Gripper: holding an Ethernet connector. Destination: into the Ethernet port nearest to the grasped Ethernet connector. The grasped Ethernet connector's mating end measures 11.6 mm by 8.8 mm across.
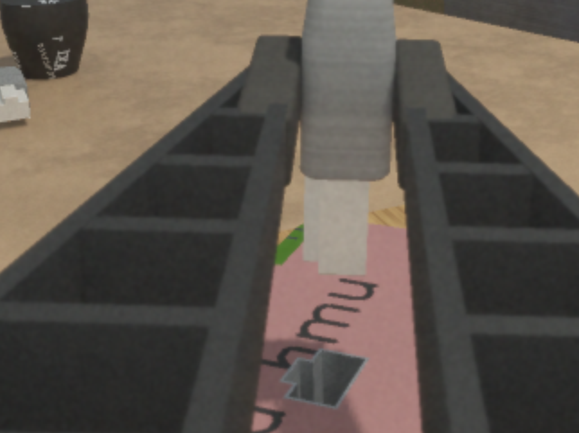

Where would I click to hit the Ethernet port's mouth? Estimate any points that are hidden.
(327, 377)

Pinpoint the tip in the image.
(342, 254)

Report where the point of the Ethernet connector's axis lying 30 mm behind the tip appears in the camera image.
(348, 56)

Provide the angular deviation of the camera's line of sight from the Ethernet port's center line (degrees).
57°

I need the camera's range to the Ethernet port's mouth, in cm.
15.6 cm

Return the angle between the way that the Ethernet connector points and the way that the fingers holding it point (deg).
90°

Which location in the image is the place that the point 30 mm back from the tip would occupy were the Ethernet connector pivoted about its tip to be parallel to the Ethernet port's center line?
(336, 52)

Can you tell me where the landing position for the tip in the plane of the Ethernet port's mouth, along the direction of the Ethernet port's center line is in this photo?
(345, 363)

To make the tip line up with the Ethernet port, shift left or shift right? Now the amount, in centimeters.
Left, 0.26 cm

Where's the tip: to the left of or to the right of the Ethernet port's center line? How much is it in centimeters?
Right, 0.26 cm

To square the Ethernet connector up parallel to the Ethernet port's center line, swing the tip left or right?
Right

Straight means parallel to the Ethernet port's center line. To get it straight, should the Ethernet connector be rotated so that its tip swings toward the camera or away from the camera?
Toward the camera

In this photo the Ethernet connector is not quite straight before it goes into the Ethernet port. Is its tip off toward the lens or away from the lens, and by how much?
Away from the lens, 4°

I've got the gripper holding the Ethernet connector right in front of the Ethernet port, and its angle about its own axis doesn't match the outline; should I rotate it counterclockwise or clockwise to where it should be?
Rotate it 21° clockwise.

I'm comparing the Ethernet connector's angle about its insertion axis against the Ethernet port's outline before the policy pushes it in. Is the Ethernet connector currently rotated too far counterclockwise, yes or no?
Yes.
